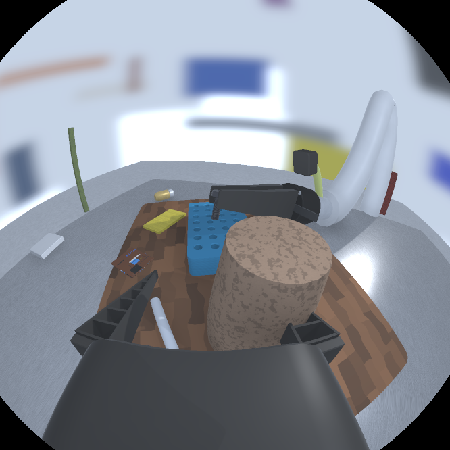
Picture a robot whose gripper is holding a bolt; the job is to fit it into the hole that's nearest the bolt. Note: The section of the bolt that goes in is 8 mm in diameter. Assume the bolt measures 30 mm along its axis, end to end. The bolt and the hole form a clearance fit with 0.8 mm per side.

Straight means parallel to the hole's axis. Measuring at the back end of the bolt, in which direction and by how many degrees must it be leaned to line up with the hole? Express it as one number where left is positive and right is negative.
+10°
